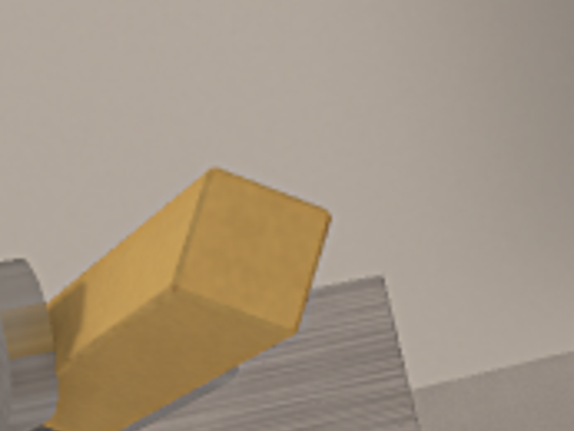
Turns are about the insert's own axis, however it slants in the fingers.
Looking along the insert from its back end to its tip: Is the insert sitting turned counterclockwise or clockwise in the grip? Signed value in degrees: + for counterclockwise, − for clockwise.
31

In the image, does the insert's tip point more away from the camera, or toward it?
Toward

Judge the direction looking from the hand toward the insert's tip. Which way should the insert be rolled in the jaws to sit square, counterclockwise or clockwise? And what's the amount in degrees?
Clockwise, 31 degrees

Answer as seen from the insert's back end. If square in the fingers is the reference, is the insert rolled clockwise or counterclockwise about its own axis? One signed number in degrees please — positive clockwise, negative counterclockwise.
-31
